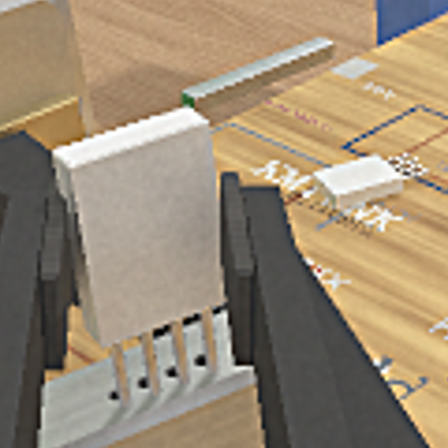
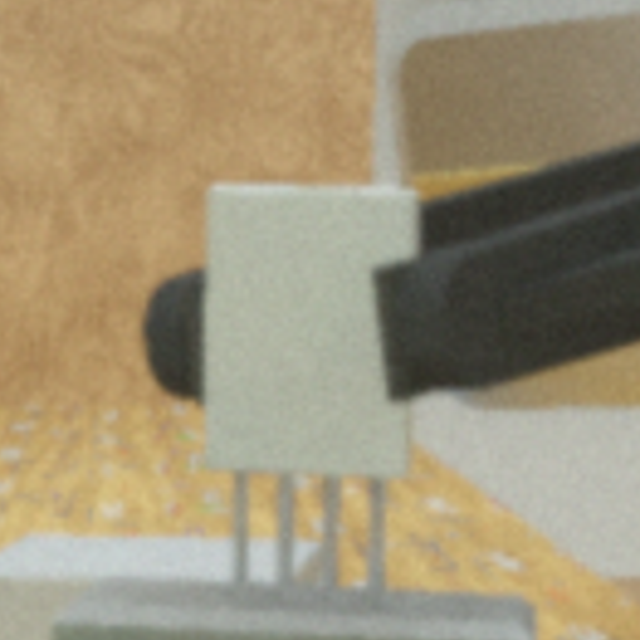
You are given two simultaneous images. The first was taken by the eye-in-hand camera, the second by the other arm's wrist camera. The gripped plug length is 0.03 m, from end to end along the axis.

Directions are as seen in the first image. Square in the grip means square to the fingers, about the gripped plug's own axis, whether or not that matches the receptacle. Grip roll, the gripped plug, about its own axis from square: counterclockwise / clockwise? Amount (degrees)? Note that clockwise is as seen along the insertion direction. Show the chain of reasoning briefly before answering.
Across its leading end, its midline runs from (120, 405) to (218, 367)
Square in the fingers, that would run from (116, 392) to (224, 379)
So it's rolled about 24° counterclockwise
Answer: 24 degrees counterclockwise
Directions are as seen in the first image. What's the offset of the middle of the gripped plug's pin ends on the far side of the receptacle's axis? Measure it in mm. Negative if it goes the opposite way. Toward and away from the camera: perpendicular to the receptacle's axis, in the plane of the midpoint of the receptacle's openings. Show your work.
The first image: leading end at (169, 386), receptacle at (160, 376)
The second image: leading end at (307, 586), receptacle at (303, 595)
Let g be the gap along the axis, d the offset away from the first image's camera, and s the offset to the right in the first image
s ≈ 0.9 mm
In the first image it looks -1.2 mm out along the axis: 0.8 g + 0.6 d = -1.2
In the second image it looks 0.6 mm out along the axis: 0.98 g - 0.17 d + 0.1 s = 0.6
Solving: g = 0.1 mm, d = -2.2 mm
Answer: -2.2
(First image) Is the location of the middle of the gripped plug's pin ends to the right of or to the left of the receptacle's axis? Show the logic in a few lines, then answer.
Leading end at (169, 386), receptacle at (160, 376)
Gap along the axis ≈ 0.2 mm
Pushed straight in, it lands at (170, 387)
Its miss has a component of 8.6 px right
Scale that way ≈ 9.25 px/mm
Offset = 8.6 / 9.25 = 0.9 mm
Answer: Right
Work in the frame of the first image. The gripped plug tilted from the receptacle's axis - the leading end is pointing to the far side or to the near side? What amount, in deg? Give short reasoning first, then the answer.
If it were straight, the gripped plug would be seen about 52° from end-on
It's seen about 55° from end-on
Its tail end leans 55 - 52 = 3° to the far side, so its leading end points to the near side
Answer: 3 degrees to the near side
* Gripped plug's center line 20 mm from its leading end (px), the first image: (144, 225)
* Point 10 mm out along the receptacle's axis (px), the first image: (149, 301)
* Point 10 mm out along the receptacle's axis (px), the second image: (306, 463)
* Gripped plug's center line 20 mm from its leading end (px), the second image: (311, 325)
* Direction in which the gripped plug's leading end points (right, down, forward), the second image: [-0.01, 0.95, 0.32]
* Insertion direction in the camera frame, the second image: [-0.02, 0.96, 0.28]
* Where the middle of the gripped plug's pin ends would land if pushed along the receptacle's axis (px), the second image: (307, 589)
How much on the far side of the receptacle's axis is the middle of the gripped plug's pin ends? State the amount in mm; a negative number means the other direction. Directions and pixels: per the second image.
2.3
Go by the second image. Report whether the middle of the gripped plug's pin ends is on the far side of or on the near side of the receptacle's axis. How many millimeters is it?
2.3 mm to the far side
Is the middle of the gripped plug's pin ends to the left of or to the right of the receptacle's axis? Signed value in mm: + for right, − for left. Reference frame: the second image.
0.3
